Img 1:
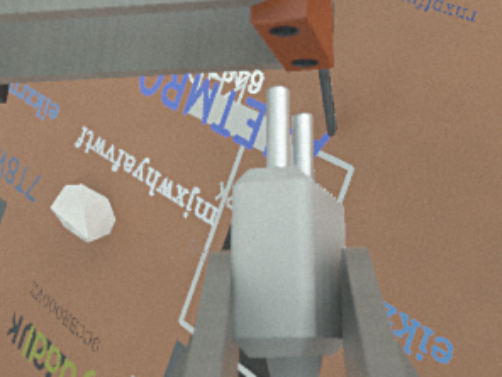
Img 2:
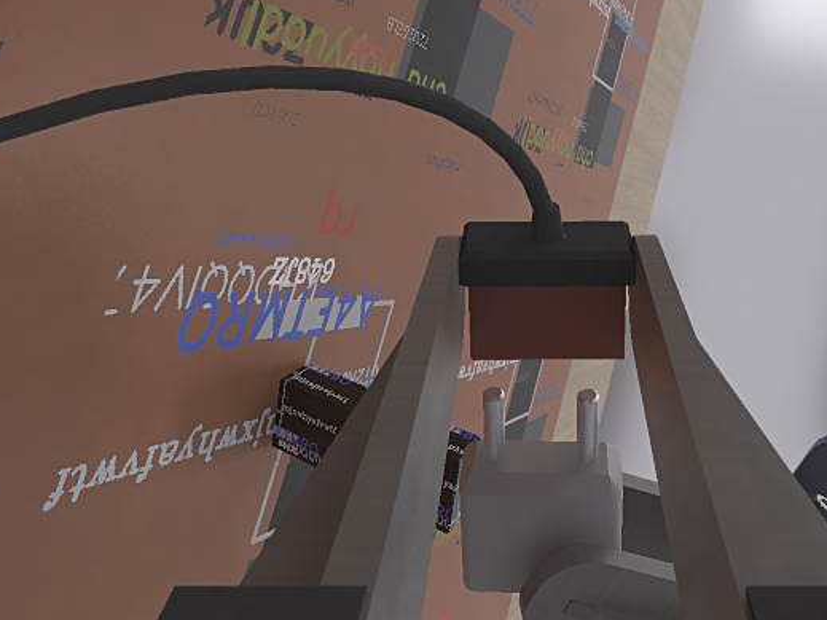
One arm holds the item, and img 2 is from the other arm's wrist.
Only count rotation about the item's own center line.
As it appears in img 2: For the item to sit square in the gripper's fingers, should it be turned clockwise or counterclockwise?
Counterclockwise
